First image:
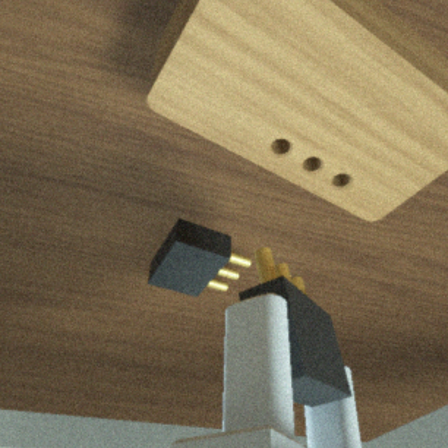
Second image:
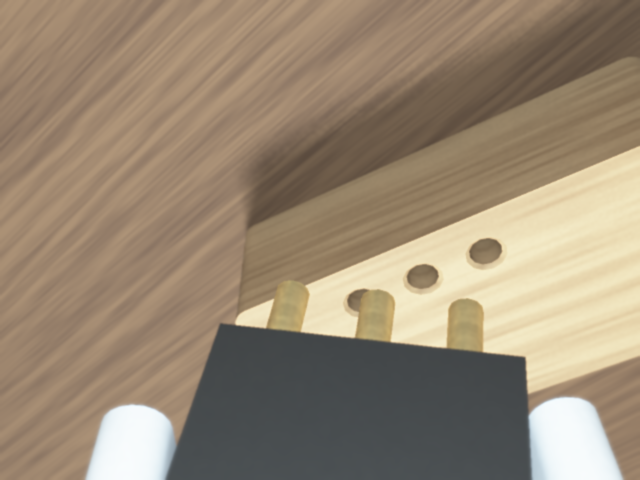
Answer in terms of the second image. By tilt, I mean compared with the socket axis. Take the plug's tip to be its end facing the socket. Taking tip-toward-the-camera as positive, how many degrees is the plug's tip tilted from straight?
3 degrees
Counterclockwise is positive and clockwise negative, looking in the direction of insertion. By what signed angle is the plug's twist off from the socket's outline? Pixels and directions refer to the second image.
-27°
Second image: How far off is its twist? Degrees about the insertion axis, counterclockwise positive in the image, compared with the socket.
-27
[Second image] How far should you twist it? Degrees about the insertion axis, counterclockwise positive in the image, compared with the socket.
+27
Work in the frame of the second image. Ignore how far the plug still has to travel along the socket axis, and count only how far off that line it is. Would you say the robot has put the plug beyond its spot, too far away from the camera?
No
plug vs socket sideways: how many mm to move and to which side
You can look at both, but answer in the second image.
7 mm, right
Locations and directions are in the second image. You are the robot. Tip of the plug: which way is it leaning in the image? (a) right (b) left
a
